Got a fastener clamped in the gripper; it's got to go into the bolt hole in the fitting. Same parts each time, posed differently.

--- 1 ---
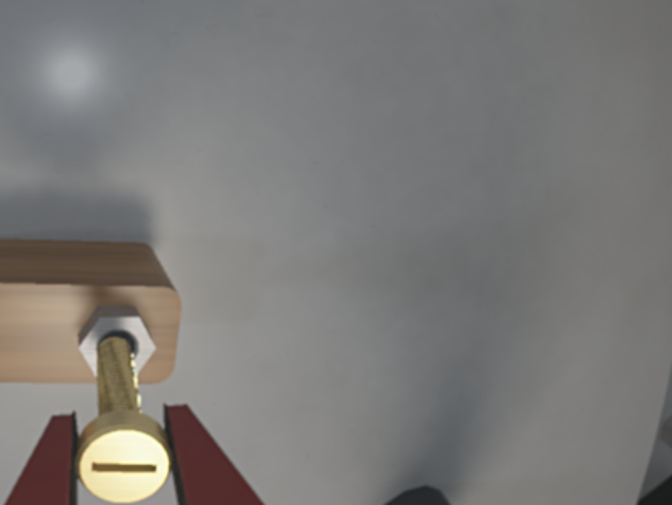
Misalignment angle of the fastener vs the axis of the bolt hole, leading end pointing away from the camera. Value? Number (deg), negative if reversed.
4.2
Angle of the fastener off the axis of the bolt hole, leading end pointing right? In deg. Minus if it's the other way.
3.3
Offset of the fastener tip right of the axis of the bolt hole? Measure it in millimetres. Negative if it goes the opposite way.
-1.6
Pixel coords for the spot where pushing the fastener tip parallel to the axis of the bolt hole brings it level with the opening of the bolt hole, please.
[112, 348]

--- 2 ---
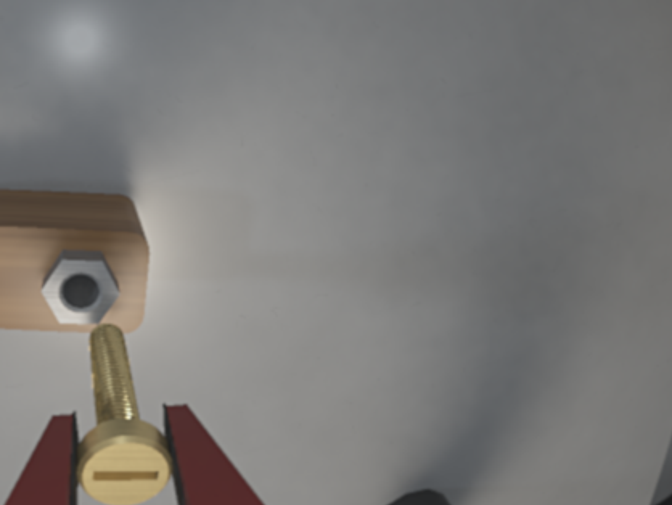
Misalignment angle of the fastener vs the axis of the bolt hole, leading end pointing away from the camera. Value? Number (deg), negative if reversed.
-2.0
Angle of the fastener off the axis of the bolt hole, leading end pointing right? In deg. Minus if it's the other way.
-1.5
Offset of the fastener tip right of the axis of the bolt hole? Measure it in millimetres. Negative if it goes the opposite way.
7.7
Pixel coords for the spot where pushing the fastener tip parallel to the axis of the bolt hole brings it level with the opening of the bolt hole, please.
[105, 328]

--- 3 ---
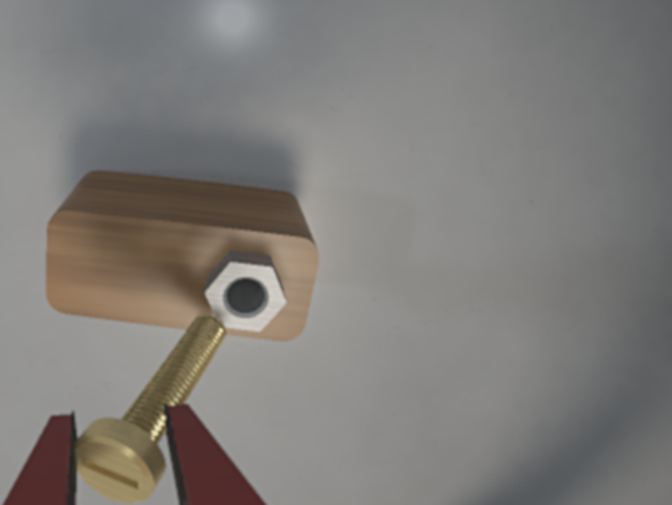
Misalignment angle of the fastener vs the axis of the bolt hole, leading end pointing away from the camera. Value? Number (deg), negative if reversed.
-4.8
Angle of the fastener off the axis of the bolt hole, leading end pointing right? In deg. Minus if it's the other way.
19.5
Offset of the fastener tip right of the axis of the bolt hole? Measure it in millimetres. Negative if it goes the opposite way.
-11.6
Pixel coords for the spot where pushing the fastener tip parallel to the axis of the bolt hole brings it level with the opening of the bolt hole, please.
[210, 324]

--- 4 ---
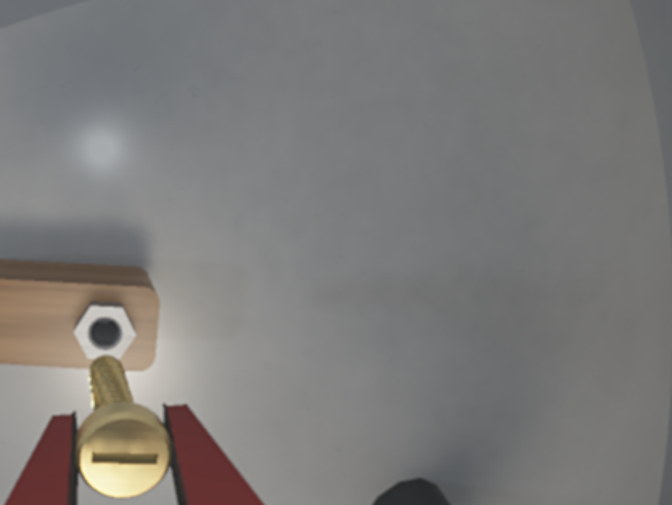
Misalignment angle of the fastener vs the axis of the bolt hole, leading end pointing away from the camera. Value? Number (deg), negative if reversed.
1.3
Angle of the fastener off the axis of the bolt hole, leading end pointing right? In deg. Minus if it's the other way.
-3.1
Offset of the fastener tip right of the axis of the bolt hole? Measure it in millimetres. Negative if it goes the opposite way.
-0.1
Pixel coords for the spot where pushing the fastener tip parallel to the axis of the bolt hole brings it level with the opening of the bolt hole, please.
[104, 329]

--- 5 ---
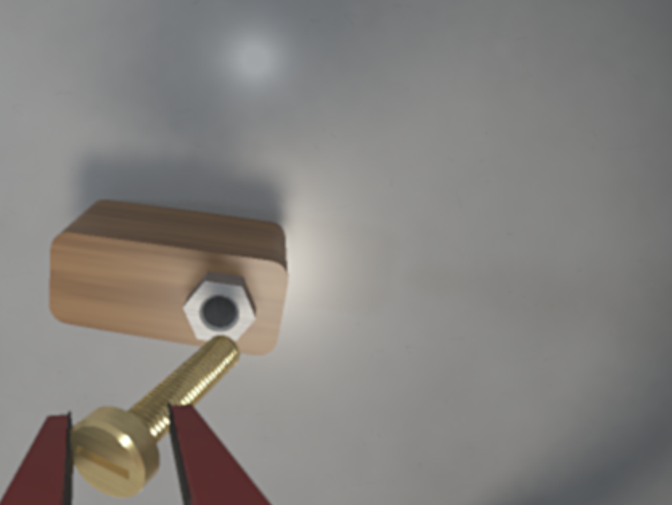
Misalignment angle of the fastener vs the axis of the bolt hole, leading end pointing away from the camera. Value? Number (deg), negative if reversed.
-3.1
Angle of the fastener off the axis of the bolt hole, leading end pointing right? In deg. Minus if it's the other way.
20.3
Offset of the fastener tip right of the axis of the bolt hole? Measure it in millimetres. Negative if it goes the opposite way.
4.2
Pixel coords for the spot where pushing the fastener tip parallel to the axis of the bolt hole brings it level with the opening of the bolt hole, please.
[229, 319]

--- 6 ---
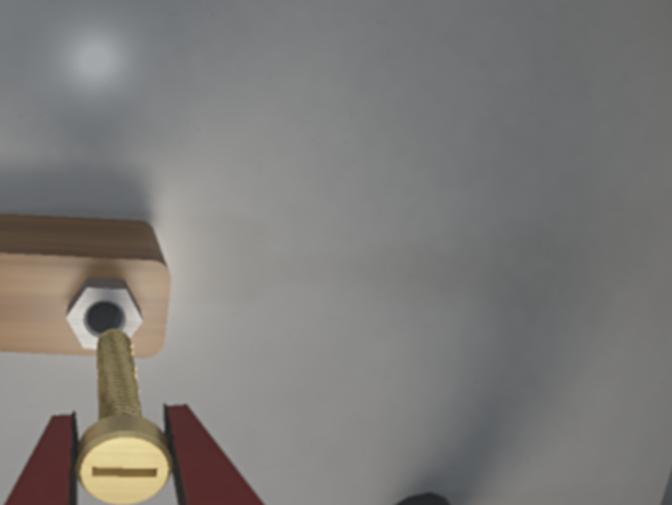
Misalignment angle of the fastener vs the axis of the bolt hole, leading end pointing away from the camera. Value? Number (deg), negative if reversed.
0.0
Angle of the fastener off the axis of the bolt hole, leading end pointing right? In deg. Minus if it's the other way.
0.0
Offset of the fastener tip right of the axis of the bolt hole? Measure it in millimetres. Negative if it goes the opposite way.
2.5
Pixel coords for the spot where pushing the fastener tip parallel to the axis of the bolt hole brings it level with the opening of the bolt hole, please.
[112, 332]

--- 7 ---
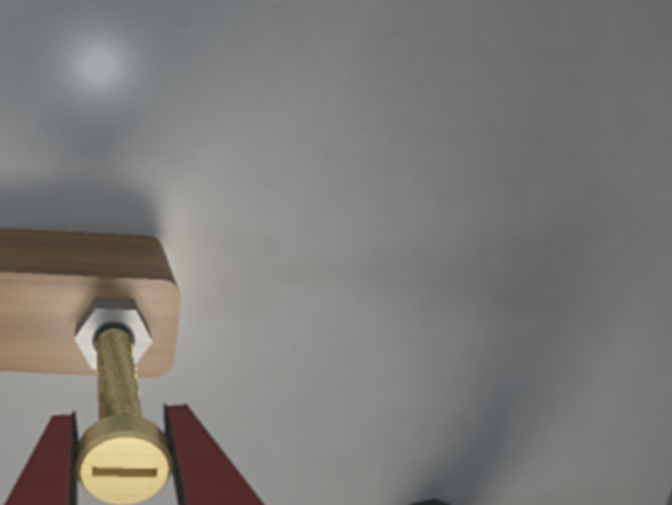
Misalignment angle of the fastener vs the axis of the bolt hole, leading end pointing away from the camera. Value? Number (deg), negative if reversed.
0.0
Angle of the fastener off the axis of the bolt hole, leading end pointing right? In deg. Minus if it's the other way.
0.0
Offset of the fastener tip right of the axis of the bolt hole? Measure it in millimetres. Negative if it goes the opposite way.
0.0
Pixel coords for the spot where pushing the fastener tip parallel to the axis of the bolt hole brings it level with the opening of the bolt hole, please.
[113, 340]

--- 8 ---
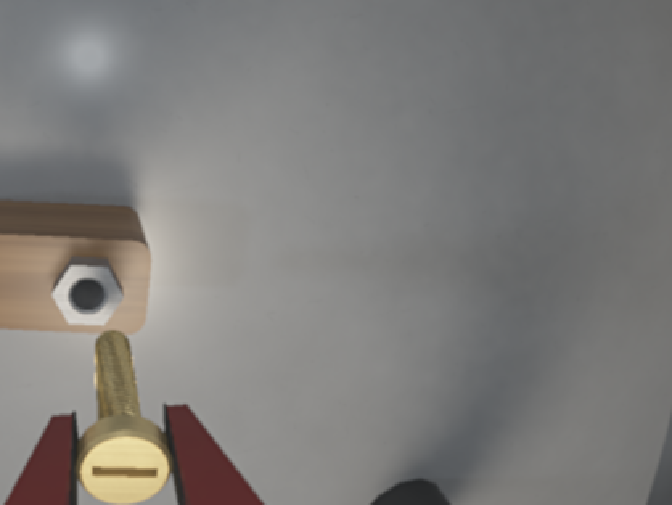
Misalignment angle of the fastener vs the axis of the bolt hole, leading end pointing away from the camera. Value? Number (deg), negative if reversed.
0.2
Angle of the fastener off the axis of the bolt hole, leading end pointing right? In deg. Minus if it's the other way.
-0.5
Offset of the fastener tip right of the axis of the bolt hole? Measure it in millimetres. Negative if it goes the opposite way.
7.8
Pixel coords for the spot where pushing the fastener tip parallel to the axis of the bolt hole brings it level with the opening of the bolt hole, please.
[110, 315]
